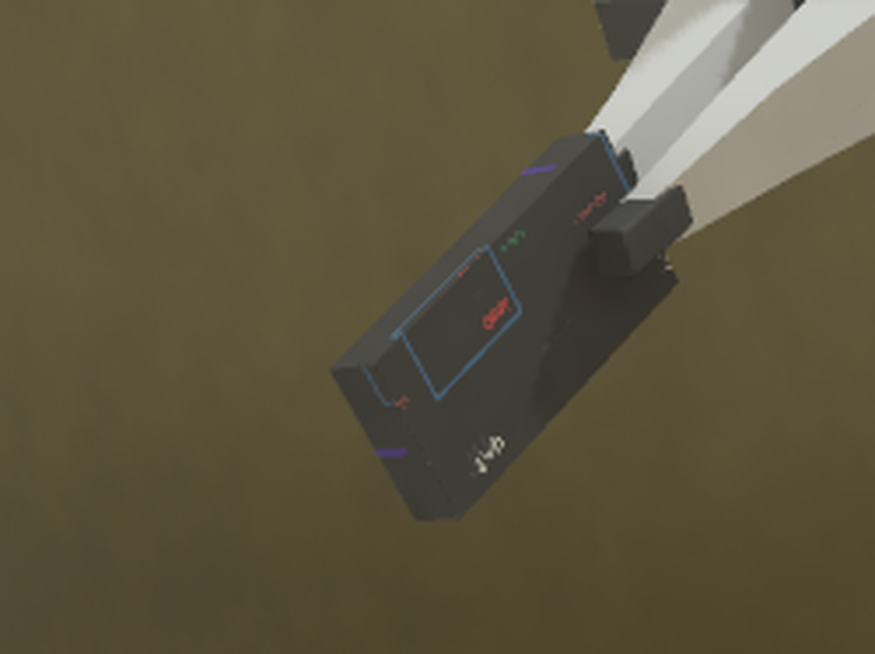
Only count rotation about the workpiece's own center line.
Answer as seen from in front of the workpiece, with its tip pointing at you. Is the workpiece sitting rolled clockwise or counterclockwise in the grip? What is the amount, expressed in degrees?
Counterclockwise, 8°

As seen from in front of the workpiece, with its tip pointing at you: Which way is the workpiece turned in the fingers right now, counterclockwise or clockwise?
Counterclockwise
